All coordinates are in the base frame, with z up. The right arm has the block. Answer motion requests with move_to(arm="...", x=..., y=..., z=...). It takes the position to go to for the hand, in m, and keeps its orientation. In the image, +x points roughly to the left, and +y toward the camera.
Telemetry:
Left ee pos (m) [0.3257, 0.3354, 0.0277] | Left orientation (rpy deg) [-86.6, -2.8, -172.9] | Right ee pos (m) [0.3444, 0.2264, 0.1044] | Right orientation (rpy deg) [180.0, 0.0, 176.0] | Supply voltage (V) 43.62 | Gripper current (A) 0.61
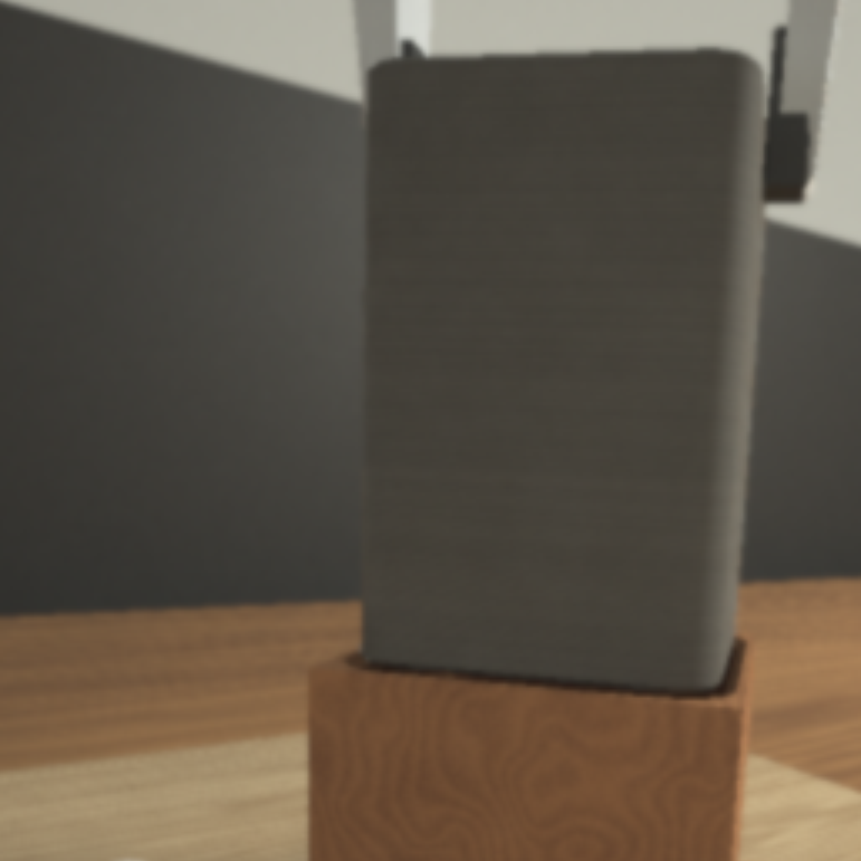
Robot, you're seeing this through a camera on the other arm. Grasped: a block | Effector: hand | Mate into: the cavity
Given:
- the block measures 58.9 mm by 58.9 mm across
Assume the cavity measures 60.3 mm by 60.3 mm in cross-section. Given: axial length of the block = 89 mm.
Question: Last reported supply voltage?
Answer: 43.62 V
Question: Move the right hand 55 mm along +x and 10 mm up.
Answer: move_to(arm="right", x=0.3994, y=0.2264, z=0.1144)
